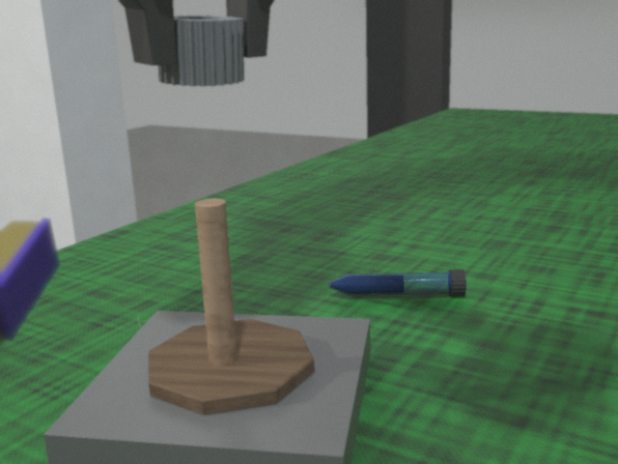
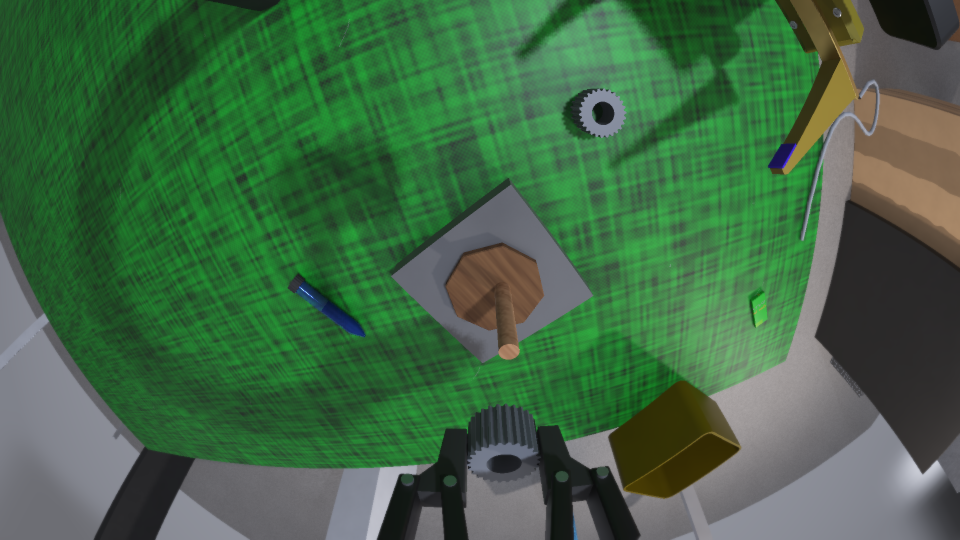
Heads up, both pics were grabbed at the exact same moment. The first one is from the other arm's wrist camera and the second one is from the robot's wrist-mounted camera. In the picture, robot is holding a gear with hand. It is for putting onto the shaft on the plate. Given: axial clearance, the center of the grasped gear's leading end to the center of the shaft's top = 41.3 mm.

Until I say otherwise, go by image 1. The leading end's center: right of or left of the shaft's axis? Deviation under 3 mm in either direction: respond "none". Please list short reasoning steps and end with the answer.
Leading end at [201, 80], shaft at [210, 202]
Gap along the axis ≈ 41.3 mm
Pushed straight on, it lands at [211, 196]
Its miss has a component of 1.5 px right
Scale that way ≈ 2.83 px/mm
Offset = 1.5 / 2.83 = 0.5 mm
Answer: none
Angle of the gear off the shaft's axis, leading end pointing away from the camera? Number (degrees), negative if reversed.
+4
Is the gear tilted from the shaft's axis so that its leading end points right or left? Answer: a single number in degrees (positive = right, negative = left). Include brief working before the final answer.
Leading end at [201, 80]
20 mm back along its center line: [199, 19]
If it were straight, that would be at [197, 19]
The difference has a component of 2.5 px right
At about 3.01 px/mm, that's 2.5 / 3.01 = 0.8 mm
Its back end leans asin(0.8 / 20) = 2° that way, so its leading end points left
Answer: -2
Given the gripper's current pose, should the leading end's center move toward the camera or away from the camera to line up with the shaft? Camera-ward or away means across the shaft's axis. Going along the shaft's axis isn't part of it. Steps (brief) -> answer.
Image 1: leading end at [201, 80], shaft at [210, 202]
Image 2: leading end at [501, 426], shaft at [509, 351]
Let g be the gap along the axis, d the offset away from image 1's camera, and s the offset to the right in image 1
s ≈ 0.5 mm
In image 1 it looks 42.3 mm out along the axis: 0.97 g + 0.25 d = 42.3
In image 2 it looks -6.3 mm across the axis (right is positive): -0.65 d - 0.76 s = -6.3
Solving: g = 41.3 mm, d = 9.1 mm
Answer: Toward
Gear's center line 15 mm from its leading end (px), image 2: [503, 453]
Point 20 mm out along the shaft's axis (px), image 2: [511, 380]
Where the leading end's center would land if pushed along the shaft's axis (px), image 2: [497, 362]
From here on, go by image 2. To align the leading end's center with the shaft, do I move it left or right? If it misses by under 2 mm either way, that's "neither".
Right
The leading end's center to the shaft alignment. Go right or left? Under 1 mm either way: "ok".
Right
